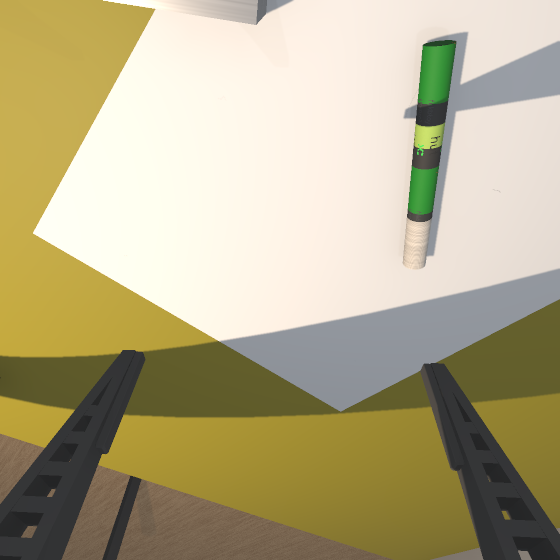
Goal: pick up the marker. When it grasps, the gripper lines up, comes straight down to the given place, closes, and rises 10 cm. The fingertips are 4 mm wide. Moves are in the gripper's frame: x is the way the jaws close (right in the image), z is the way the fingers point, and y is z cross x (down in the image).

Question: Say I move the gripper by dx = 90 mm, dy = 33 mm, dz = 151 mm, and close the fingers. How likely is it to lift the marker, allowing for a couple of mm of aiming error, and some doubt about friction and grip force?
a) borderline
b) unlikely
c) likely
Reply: a

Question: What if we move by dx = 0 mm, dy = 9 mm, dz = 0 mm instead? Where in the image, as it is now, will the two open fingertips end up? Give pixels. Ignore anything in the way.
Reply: (150, 372) and (414, 383)

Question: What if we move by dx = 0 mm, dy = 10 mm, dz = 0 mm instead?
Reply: (151, 374) and (412, 386)

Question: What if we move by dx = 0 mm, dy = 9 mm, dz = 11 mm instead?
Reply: (160, 345) and (405, 356)

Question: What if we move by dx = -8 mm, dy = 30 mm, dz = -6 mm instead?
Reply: (135, 421) and (380, 432)

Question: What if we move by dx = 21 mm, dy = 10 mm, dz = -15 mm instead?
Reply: (205, 420) and (498, 433)

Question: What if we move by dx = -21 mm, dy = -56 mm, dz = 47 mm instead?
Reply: (87, 120) and (360, 130)
